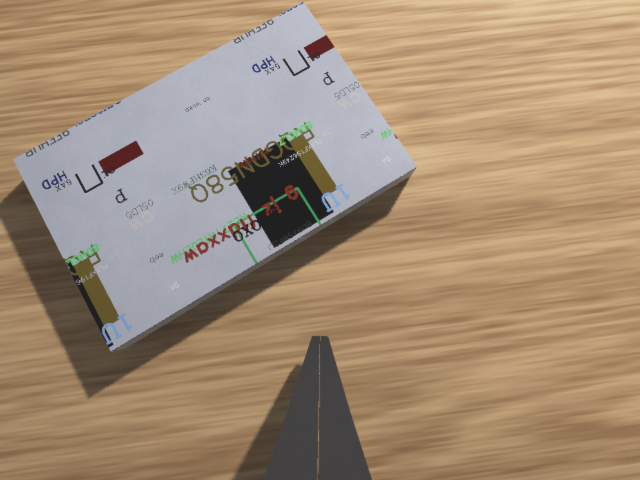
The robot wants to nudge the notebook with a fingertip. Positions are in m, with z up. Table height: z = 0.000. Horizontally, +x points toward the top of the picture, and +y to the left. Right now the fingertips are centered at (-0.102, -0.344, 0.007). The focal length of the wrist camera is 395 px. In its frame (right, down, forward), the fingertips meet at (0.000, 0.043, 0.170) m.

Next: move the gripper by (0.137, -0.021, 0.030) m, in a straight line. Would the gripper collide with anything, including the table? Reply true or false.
false
